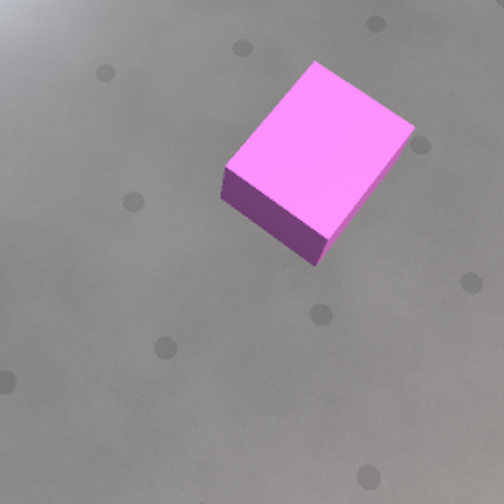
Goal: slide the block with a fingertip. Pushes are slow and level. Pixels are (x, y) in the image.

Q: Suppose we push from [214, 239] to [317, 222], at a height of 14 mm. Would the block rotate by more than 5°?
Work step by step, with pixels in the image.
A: In the image, it goes mostly right.
The center of mass is at [315, 163].
The push's line passes below the center of mass.
Pushing right, below the center of mass, turns it counterclockwise.
Answer: Yes.
